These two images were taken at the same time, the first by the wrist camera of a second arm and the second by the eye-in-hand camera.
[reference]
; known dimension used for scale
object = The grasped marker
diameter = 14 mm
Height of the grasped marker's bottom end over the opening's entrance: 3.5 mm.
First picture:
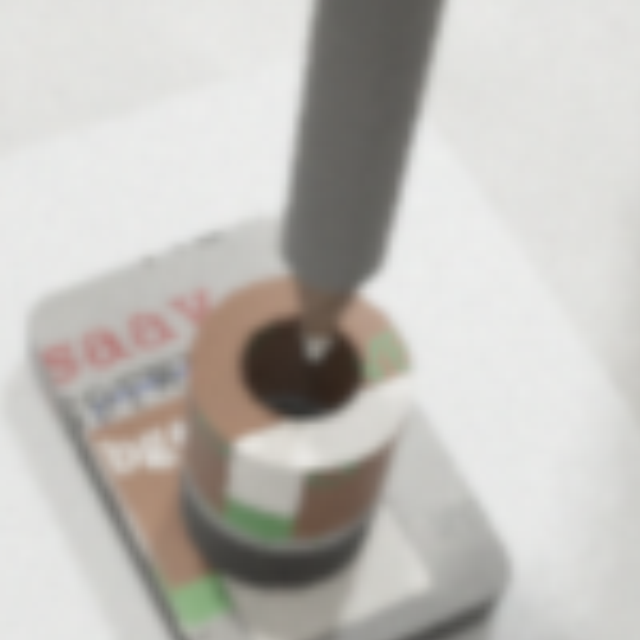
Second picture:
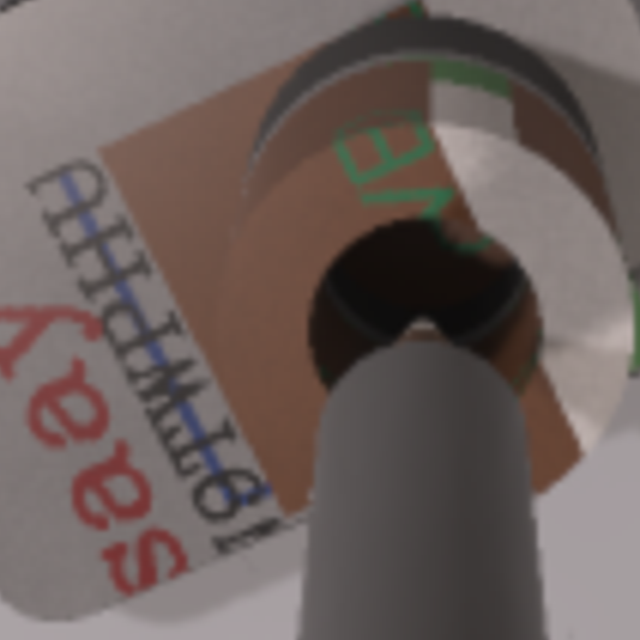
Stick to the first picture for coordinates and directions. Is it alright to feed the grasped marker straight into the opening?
Yes. It's lined up and straight, so slide it straight in.
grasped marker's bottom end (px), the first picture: (313, 353)
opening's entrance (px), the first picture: (302, 367)
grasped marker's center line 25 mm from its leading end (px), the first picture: (333, 246)
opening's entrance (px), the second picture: (425, 332)
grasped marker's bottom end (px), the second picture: (422, 329)
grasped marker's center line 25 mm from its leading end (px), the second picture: (422, 442)
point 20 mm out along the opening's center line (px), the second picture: (425, 418)
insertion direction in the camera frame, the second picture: [0.00, -0.38, 0.92]
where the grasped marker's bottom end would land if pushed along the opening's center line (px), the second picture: (422, 315)
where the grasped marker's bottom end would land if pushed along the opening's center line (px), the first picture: (311, 366)
